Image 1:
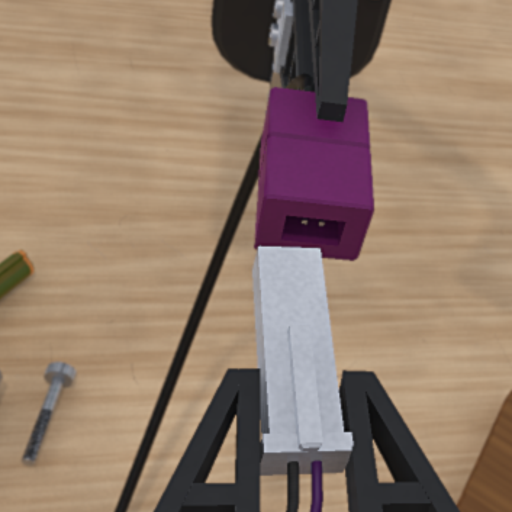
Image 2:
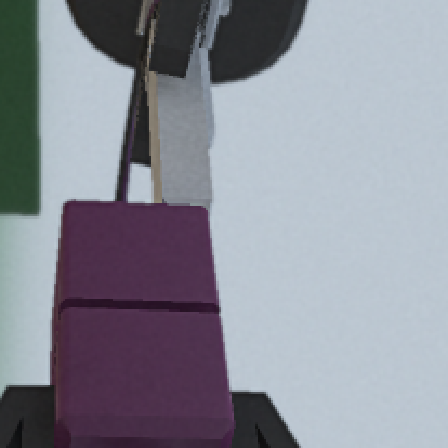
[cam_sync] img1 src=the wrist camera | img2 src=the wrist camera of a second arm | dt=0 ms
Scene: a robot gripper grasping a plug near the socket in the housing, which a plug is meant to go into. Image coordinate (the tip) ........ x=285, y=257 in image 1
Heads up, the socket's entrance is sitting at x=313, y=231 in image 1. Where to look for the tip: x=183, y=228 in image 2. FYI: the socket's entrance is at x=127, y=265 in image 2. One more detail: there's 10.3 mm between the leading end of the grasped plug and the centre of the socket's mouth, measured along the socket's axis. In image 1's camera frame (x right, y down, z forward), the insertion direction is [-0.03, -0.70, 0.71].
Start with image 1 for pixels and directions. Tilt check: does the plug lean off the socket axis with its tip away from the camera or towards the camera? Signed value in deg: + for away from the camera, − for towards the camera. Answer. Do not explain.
-1
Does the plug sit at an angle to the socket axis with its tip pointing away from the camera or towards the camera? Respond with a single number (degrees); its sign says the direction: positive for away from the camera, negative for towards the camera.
-1
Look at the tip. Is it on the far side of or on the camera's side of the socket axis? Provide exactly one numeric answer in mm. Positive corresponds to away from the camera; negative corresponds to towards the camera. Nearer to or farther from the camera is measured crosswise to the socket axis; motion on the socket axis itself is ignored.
-7
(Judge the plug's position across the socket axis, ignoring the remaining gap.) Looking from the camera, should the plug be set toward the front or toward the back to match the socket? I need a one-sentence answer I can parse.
It should be set toward the back.
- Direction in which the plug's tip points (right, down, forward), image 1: [-0.13, -0.71, 0.69]
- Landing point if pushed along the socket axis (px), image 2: x=191, y=304
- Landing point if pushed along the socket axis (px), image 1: x=287, y=198
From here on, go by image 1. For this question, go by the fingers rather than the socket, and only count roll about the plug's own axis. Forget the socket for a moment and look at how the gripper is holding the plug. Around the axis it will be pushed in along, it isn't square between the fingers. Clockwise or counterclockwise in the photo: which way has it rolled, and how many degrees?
clockwise, 4 degrees
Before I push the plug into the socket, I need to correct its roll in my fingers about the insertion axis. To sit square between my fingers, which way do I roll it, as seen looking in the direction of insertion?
Counterclockwise
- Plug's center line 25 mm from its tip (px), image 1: x=303, y=444
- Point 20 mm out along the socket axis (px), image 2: x=121, y=127
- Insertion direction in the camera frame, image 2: [0.08, 0.55, -0.83]
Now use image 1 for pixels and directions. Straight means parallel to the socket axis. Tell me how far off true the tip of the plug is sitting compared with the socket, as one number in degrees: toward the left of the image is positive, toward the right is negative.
6°
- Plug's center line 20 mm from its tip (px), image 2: x=174, y=93
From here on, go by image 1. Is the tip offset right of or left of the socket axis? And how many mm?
Left, 4 mm
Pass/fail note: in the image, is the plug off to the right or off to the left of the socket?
Off to the left
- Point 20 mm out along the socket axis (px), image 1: x=312, y=353
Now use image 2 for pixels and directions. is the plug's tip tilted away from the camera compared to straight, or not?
yes
